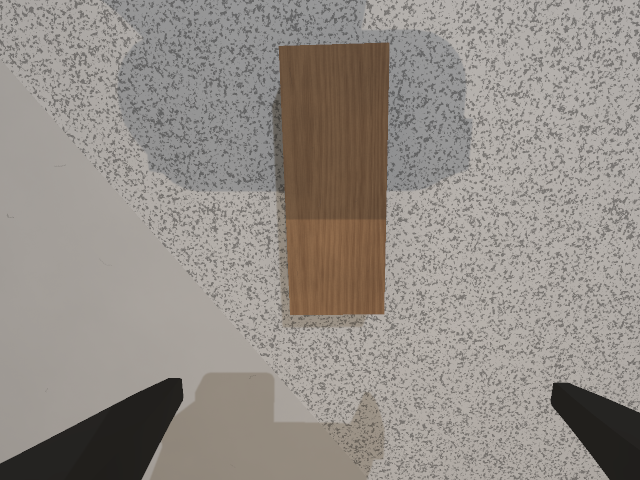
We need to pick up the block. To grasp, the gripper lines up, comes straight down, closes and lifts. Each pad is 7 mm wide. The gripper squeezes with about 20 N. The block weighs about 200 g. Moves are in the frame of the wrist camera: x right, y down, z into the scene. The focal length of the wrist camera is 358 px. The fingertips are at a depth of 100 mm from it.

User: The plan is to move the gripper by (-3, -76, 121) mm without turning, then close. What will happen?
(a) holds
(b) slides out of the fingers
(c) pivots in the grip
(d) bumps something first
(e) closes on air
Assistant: a

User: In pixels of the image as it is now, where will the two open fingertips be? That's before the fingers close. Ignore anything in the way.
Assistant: (252, 184) and (419, 184)
